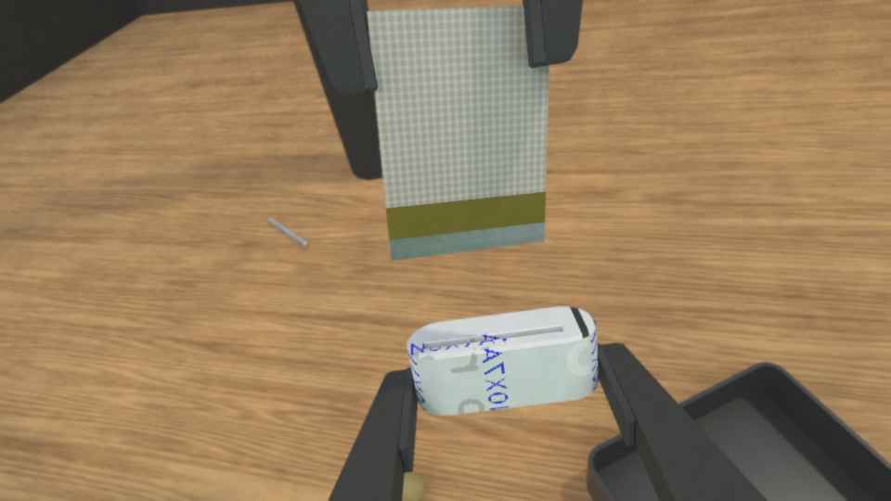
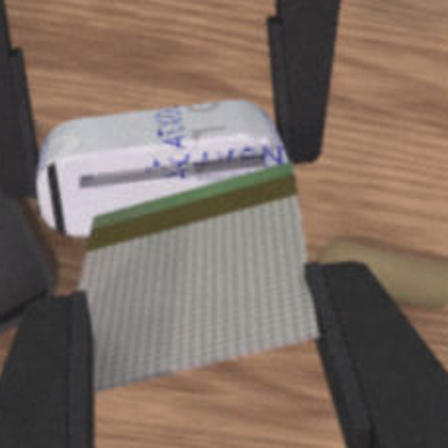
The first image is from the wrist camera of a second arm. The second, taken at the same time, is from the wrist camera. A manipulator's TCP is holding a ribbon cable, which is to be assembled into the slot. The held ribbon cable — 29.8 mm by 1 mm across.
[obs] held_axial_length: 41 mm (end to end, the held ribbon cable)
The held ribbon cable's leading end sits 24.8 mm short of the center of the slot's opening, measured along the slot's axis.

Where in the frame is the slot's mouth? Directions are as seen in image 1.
(492,336)

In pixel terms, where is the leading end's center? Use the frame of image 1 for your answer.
(469,250)

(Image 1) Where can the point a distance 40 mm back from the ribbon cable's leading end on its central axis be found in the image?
(461,17)

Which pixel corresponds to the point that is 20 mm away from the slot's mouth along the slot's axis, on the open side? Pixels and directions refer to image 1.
(481,254)

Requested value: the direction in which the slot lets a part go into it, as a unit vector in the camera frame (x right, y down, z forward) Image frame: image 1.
[0.14, 0.91, 0.39]

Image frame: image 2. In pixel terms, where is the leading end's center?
(192,192)

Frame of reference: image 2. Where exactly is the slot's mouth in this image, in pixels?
(172,172)

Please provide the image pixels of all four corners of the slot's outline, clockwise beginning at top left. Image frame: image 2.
(79,177), (264,154), (265,167), (81,189)

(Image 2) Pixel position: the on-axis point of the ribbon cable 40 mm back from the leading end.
(184,360)

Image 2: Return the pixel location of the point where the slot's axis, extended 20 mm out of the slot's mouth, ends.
(180,229)

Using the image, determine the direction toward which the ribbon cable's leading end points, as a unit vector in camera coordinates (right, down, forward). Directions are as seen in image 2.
[0.07, -0.34, 0.94]

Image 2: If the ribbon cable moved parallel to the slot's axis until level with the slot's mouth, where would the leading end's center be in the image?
(180,124)

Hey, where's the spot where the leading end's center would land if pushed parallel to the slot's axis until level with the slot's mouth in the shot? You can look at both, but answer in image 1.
(485,359)

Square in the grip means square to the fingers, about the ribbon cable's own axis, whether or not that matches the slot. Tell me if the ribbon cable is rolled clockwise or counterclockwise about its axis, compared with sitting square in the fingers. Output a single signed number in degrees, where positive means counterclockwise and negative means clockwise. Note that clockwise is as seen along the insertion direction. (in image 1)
12

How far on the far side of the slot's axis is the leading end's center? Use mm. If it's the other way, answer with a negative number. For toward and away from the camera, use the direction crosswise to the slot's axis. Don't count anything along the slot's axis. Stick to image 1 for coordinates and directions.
-8.4

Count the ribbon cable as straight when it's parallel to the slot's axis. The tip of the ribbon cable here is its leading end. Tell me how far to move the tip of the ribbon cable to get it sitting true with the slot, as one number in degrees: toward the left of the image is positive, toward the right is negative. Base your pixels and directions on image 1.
-6°

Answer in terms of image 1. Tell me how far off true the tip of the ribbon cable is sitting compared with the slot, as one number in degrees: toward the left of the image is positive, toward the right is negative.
6°

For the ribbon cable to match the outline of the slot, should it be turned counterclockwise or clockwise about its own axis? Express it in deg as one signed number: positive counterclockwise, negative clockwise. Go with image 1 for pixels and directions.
-12

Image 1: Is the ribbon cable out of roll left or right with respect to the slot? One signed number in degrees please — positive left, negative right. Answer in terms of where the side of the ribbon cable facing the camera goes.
-12

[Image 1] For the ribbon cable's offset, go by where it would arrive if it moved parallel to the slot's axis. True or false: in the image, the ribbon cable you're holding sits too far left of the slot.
True

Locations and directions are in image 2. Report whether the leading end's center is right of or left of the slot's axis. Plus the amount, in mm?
right, 2.5 mm

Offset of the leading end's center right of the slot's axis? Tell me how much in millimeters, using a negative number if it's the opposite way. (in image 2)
2.5
